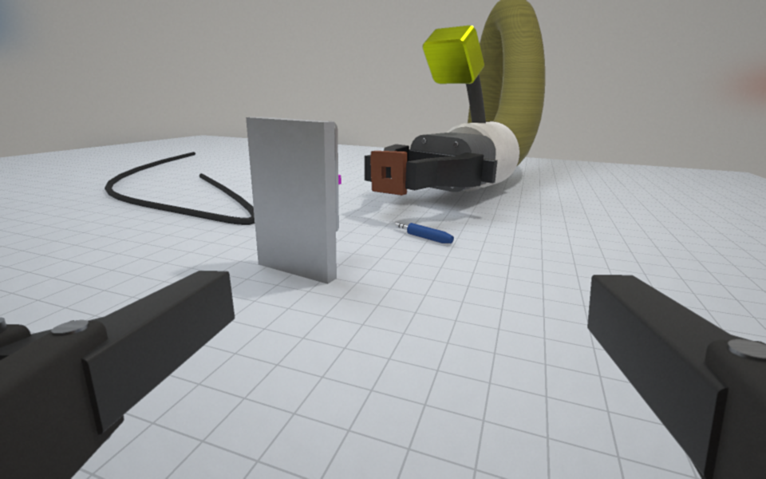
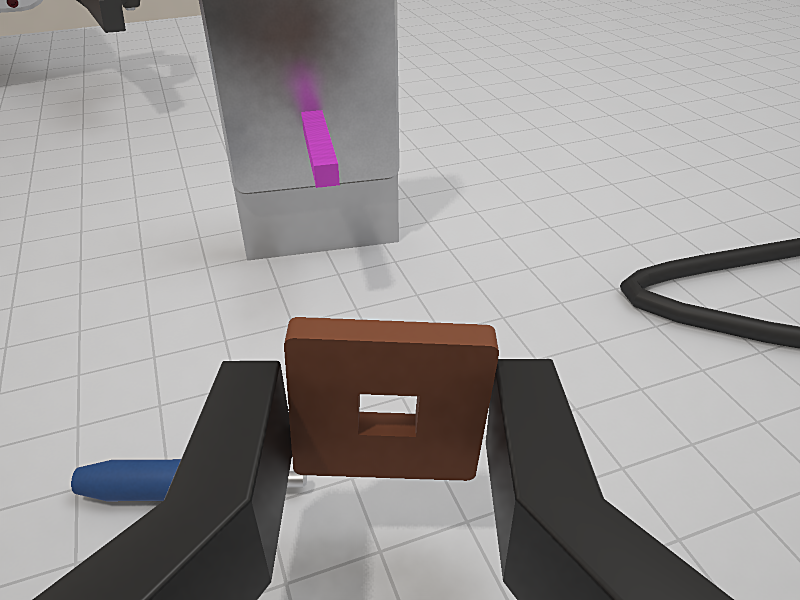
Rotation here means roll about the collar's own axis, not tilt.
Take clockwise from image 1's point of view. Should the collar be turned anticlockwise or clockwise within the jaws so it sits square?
Clockwise

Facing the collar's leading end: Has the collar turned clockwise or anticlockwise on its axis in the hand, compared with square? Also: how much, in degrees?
Anticlockwise, 3.6 deg
